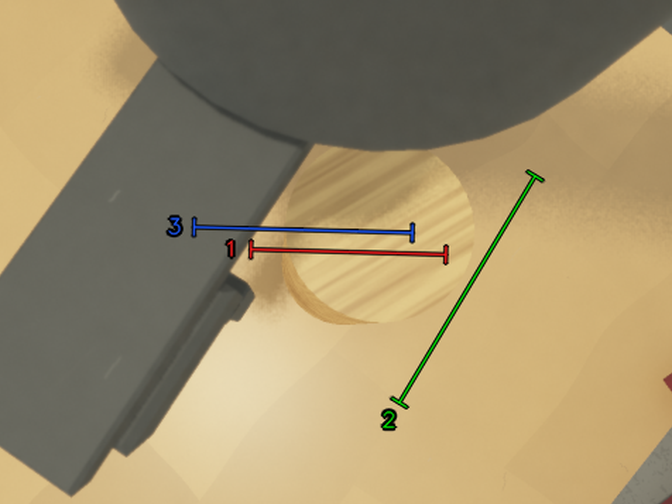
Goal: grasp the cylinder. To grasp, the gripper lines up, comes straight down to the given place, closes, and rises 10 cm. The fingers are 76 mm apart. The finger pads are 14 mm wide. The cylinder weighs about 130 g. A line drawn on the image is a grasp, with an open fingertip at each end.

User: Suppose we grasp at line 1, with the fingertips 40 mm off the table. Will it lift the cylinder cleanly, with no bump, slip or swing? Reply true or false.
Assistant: true
